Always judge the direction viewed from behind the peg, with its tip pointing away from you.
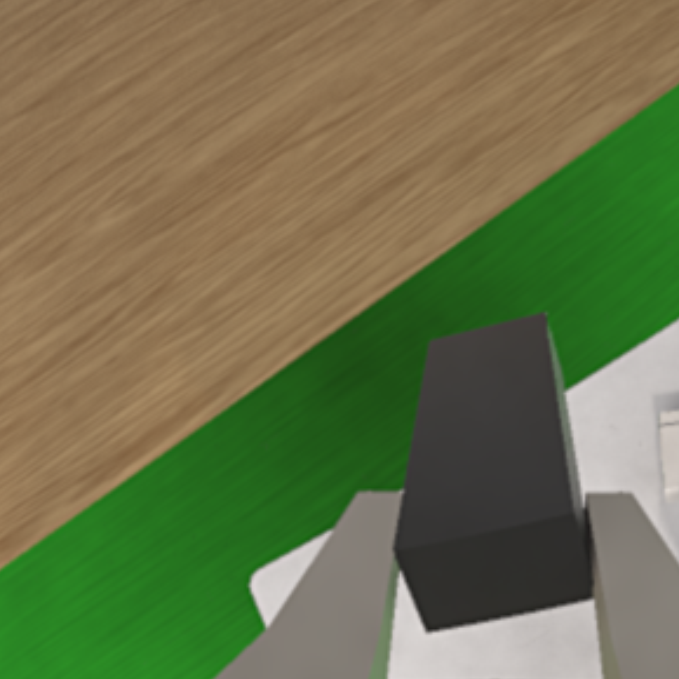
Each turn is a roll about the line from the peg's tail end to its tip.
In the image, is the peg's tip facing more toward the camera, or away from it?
Away
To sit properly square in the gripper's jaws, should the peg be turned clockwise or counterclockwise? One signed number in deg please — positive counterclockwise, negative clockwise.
-15
